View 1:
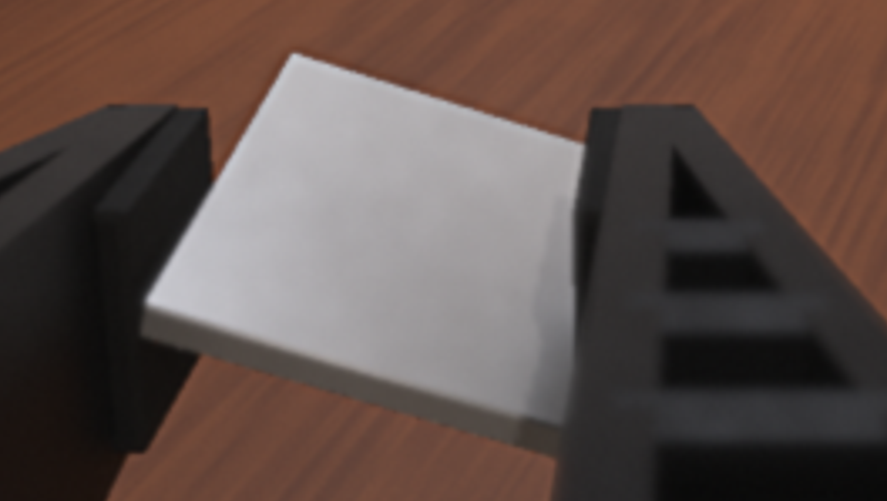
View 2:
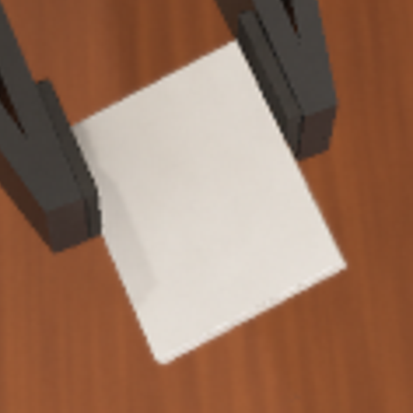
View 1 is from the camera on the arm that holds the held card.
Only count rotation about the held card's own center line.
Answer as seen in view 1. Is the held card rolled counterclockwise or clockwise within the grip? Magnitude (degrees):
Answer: clockwise, 19°

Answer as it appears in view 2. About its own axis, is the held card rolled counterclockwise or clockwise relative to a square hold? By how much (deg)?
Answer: counterclockwise, 19°

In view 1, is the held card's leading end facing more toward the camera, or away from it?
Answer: away

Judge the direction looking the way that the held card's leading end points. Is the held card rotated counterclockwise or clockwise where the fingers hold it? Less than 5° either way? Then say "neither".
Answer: clockwise
